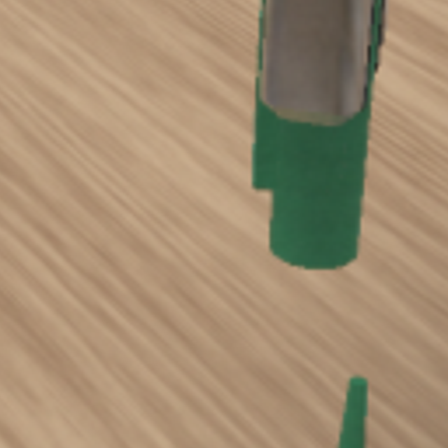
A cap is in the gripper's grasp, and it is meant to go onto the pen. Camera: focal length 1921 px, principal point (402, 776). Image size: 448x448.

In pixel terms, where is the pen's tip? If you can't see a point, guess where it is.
(358, 380)

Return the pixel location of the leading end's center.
(313, 251)

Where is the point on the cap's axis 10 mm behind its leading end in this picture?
(319, 164)

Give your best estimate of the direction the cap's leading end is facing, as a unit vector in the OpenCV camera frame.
[-0.10, 0.77, 0.63]

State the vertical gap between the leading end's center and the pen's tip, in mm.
2.8

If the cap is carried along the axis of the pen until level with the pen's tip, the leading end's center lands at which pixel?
(311, 274)

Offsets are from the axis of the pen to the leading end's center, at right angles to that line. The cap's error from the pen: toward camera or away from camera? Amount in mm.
Away from camera, 24.1 mm.

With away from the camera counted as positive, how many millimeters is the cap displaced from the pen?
24.1 mm

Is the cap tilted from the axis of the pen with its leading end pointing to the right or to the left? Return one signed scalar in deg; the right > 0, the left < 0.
0

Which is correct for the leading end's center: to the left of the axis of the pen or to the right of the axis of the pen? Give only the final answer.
Left

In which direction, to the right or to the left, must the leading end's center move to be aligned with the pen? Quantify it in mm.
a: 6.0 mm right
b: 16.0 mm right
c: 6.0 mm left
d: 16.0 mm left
a
